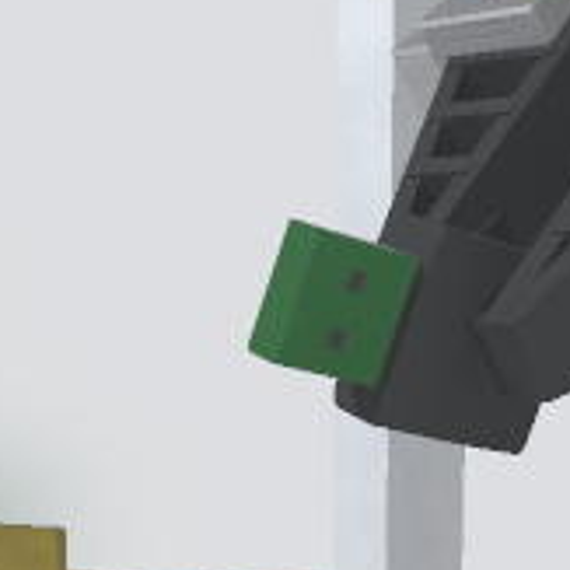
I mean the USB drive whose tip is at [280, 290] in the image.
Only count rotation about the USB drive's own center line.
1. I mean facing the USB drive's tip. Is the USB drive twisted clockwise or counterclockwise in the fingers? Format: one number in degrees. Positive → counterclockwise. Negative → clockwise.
-14

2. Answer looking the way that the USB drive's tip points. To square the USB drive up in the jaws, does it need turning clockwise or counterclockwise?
clockwise

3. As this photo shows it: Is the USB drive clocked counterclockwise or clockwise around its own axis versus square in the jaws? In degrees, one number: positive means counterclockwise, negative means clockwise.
-14

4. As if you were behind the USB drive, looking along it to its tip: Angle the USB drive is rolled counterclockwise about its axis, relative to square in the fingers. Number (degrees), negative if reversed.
14
